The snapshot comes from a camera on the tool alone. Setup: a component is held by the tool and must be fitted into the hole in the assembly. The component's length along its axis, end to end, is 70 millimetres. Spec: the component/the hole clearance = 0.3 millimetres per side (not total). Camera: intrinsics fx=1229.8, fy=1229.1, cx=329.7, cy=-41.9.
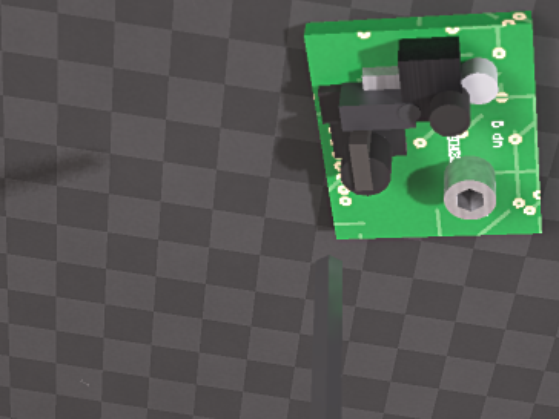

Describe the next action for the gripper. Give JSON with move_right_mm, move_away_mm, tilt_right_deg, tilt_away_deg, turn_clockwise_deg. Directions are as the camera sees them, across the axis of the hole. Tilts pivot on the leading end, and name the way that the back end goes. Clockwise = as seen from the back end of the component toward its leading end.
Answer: {"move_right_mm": 18.5, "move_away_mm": 13.7, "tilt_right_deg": -4, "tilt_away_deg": 5, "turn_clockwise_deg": -7}
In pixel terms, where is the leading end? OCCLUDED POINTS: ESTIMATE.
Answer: [329, 265]
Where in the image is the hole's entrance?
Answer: [470, 200]
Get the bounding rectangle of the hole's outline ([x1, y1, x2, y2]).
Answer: [456, 189, 483, 211]
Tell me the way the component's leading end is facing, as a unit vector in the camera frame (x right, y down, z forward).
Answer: [0.01, -0.44, 0.90]
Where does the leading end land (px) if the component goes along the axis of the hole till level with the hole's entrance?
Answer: [346, 120]
